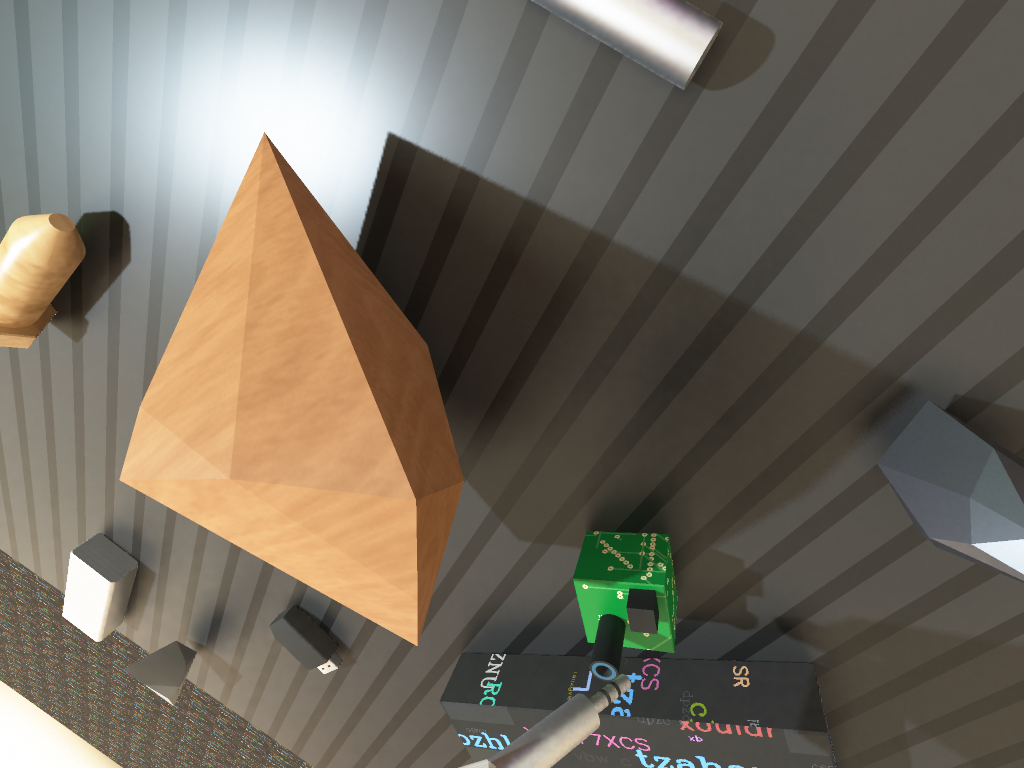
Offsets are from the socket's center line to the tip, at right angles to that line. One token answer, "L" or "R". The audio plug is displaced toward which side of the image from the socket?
R

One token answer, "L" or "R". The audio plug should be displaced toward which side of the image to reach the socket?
L

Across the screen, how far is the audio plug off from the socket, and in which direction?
5.8 mm to the right

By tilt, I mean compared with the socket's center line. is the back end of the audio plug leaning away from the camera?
no

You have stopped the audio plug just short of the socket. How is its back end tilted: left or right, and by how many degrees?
Left, 34°

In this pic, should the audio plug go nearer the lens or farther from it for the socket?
Farther

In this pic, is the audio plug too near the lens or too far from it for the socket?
Too near

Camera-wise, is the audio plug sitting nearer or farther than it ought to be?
nearer
